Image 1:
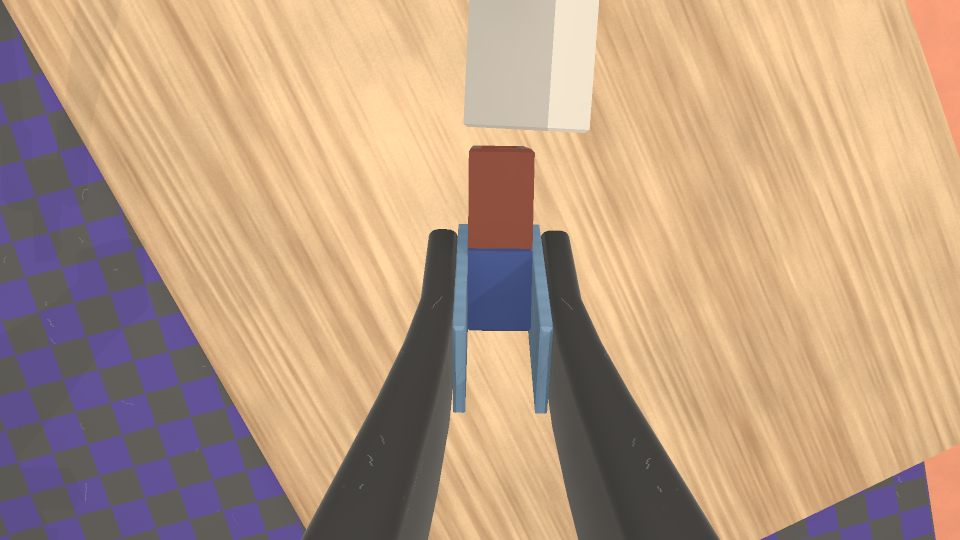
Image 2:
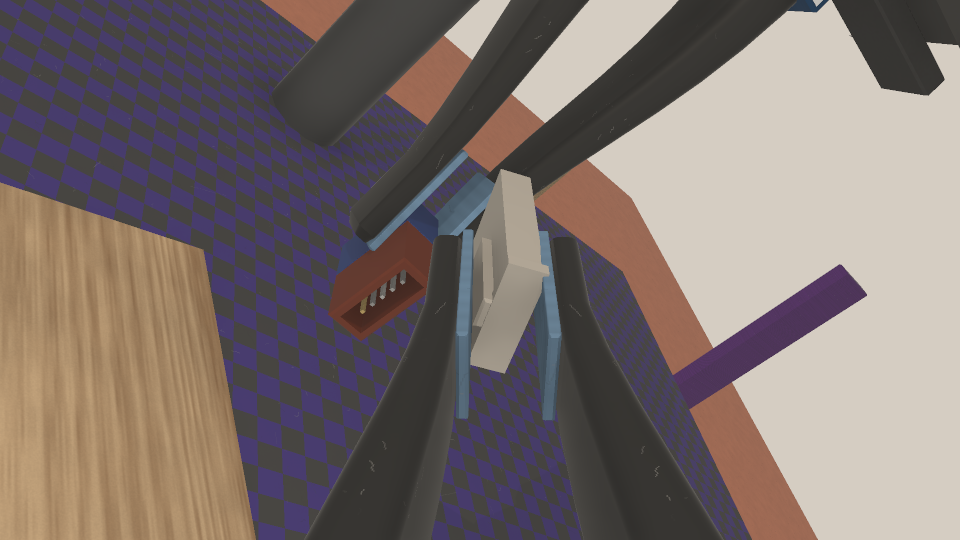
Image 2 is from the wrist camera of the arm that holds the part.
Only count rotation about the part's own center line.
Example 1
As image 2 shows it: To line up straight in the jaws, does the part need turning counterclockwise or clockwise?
Counterclockwise

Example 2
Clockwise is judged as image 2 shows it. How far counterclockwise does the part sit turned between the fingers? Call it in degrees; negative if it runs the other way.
-17.8

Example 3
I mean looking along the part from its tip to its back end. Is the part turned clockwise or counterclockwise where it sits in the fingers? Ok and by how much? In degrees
Counterclockwise, 17.8°
